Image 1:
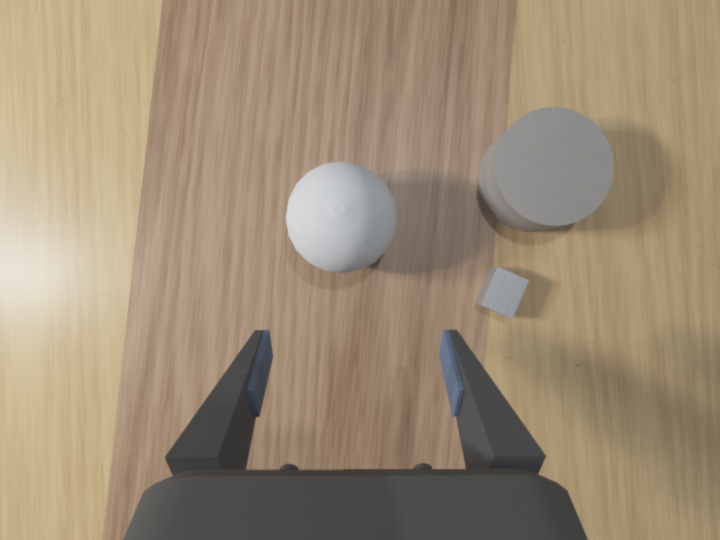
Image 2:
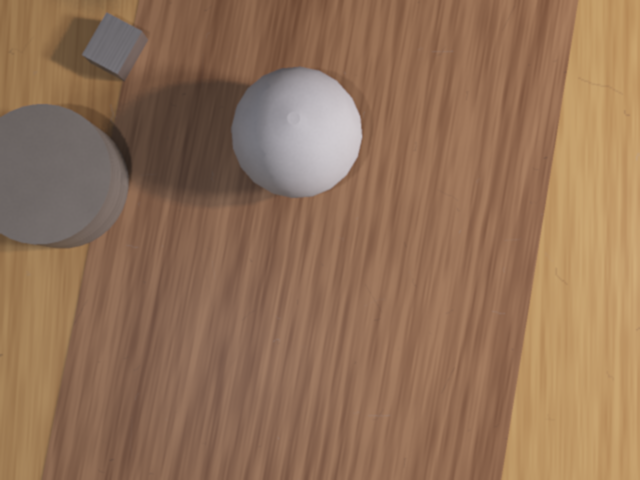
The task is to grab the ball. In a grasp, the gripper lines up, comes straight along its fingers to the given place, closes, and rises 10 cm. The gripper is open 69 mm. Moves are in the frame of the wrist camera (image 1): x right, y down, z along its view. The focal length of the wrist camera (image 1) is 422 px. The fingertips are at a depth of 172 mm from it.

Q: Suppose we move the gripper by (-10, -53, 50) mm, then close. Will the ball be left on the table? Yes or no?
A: No

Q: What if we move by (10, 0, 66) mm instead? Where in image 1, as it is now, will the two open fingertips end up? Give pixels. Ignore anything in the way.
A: (314, 322) and (436, 322)

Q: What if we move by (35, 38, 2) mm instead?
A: (356, 435) and (523, 434)

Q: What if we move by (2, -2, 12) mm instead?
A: (280, 332) and (438, 332)

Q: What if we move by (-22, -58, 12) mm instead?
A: (226, 205) and (384, 206)
